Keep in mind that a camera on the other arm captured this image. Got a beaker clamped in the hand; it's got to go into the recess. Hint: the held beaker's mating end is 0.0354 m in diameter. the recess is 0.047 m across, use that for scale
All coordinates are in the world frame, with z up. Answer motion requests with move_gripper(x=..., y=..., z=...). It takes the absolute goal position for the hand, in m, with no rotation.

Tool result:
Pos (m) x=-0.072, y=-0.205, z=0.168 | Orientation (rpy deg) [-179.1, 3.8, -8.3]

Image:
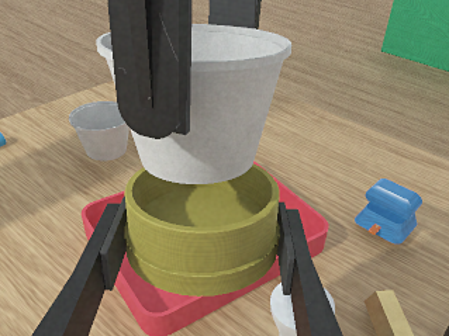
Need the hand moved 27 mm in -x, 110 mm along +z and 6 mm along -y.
move_gripper(x=-0.099, y=-0.211, z=0.278)
